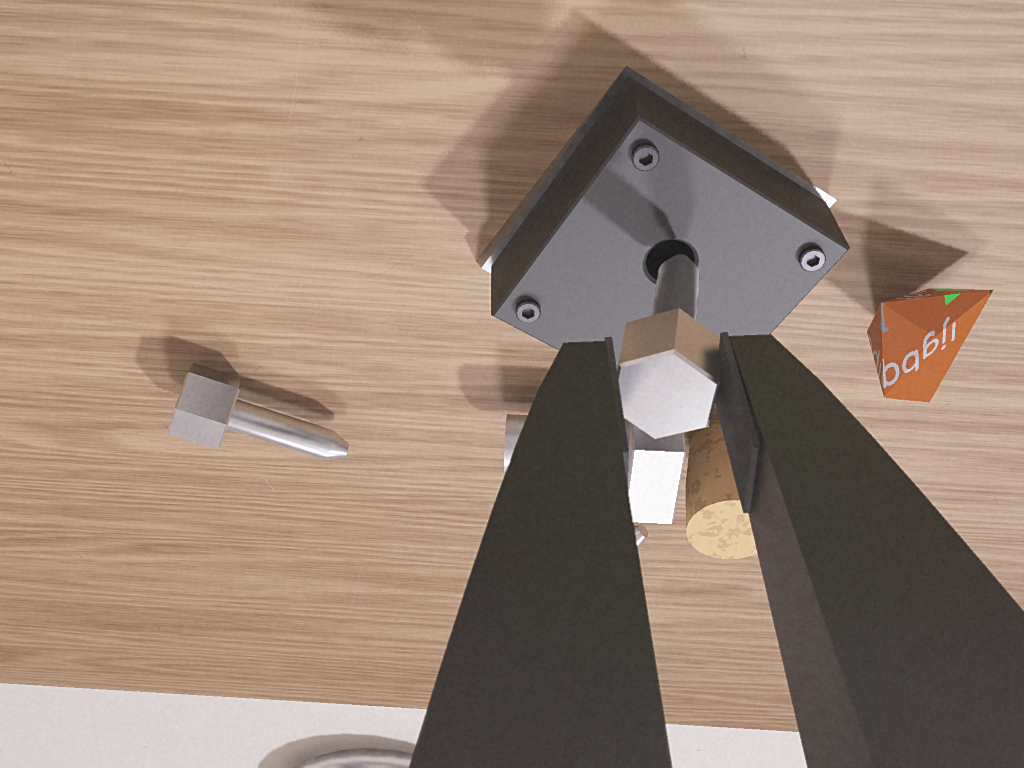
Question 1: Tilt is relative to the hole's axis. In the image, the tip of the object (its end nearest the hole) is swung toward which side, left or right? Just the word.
right
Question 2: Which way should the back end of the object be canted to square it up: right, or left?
It should be canted right.
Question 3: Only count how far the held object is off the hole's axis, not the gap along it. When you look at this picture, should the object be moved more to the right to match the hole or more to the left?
left
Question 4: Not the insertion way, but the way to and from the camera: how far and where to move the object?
2 mm farther from the camera
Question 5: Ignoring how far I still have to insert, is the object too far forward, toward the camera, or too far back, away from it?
It's too far forward.
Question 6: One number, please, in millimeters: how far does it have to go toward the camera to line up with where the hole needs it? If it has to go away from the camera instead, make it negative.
-2 mm
